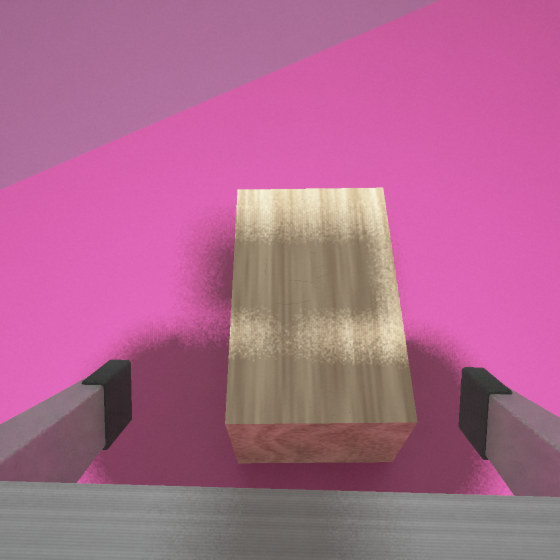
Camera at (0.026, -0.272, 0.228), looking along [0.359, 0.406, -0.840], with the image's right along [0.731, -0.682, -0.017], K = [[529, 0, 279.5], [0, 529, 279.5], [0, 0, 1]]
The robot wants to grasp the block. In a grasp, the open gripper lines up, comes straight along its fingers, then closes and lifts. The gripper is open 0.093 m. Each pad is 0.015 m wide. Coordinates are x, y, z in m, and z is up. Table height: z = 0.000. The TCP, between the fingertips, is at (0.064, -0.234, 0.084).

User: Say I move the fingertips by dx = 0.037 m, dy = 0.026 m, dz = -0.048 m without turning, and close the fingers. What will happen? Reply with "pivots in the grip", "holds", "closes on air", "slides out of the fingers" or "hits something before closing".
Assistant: holds

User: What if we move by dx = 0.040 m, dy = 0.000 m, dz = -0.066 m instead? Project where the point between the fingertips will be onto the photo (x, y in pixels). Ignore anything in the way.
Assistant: (362, 388)

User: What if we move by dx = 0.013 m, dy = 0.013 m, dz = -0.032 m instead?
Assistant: (294, 377)

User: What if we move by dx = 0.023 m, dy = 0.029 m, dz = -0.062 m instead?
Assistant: (284, 362)

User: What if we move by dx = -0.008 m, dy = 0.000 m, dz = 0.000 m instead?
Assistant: (273, 412)

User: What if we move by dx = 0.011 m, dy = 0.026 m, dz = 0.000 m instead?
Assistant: (262, 313)

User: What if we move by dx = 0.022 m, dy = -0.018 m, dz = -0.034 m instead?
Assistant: (376, 425)
